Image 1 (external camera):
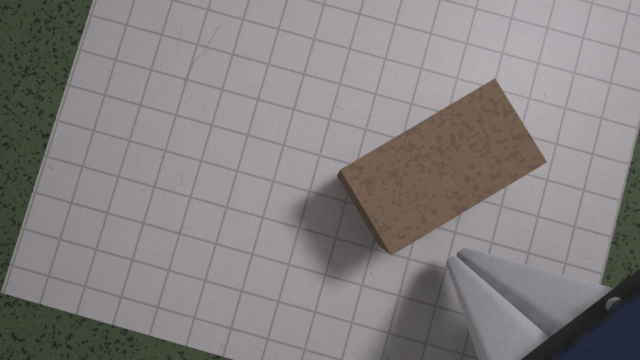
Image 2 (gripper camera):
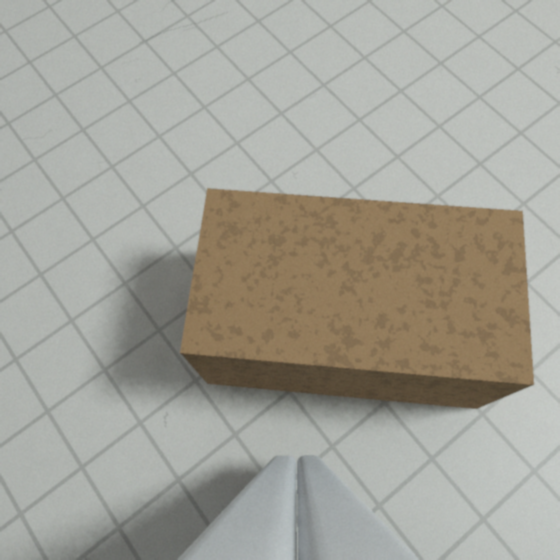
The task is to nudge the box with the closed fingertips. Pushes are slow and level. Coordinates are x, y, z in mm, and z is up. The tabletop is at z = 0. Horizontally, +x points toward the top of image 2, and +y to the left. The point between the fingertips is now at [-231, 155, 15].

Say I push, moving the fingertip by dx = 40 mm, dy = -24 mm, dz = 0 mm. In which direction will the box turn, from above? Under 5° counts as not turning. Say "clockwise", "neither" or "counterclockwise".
counterclockwise

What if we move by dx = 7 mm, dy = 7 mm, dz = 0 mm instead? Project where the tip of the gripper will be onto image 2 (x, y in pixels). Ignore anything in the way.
[264, 437]
